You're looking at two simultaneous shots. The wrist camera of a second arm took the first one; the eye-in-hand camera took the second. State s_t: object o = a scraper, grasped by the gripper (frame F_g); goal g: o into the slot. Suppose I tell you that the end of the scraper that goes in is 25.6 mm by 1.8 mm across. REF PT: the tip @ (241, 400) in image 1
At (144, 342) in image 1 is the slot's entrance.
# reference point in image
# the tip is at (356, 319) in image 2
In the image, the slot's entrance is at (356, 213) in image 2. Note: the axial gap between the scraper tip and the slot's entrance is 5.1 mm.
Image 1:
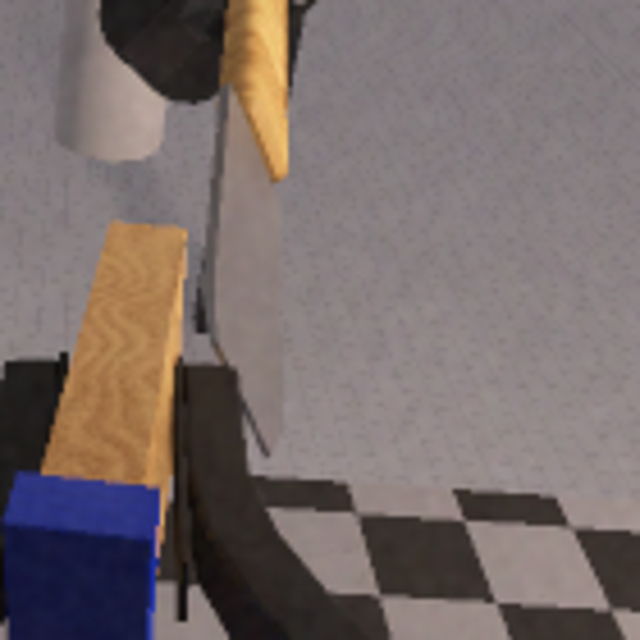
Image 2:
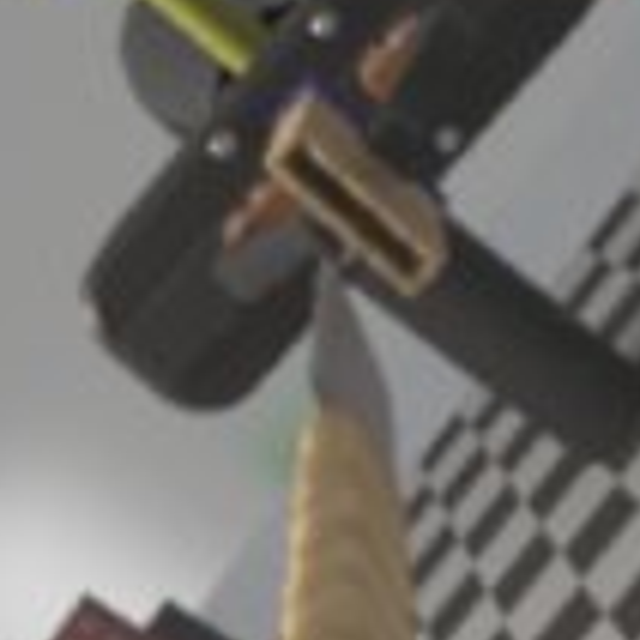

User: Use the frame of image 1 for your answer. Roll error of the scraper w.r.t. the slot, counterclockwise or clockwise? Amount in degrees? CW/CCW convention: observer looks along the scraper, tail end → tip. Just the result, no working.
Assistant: Clockwise, 25°
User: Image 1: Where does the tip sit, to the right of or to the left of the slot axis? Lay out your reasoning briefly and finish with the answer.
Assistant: Tip at (241, 400), slot at (144, 342)
Gap along the axis ≈ 5.1 mm
Pushed straight in, it lands at (239, 427)
Its miss has a component of 105.7 px right
Scale that way ≈ 8.47 px/mm
Offset = 105.7 / 8.47 = 12.5 mm
Answer: Right
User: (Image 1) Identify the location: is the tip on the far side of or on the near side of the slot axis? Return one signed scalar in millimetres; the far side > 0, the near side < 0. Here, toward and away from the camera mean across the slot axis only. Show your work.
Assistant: Image 1: tip at (241, 400), slot at (144, 342)
Image 2: tip at (356, 319), slot at (356, 213)
Let g be the gap along the axis, d the offset away from image 1's camera, and s the offset to the right in image 1
s ≈ 12.5 mm
In image 1 it looks -4.7 mm out along the axis: 0.59 g - 0.8 d + 0.06 s = -4.7
In image 2 it looks 16.9 mm out along the axis: 0.21 g + 0.55 d + 0.81 s = 16.9
Solving: g = 4.9 mm, d = 10.4 mm
Answer: +10.4
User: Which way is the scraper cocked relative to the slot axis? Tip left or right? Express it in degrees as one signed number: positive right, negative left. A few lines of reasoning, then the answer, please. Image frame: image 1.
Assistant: Tip at (241, 400)
50 mm back along its center line: (249, 205)
If it were straight, that would be at (256, 204)
The difference has a component of 6.7 px left
At about 6.37 px/mm, that's 6.7 / 6.37 = 1.1 mm
Its tail end leans asin(1.1 / 50) = 1° that way, so its tip points right
Answer: +1
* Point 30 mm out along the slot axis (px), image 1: (168, 215)
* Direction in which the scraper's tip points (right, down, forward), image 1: [-0.13, 0.53, -0.84]
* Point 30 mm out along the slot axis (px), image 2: (352, 258)
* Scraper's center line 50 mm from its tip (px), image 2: (356, 416)
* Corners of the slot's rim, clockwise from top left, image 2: (299, 143), (428, 261), (410, 280), (281, 164)
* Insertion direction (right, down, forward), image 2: [0.04, -0.43, 0.90]
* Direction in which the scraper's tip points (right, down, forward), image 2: [0.02, -0.41, 0.91]
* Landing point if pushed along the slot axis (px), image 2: (357, 311)
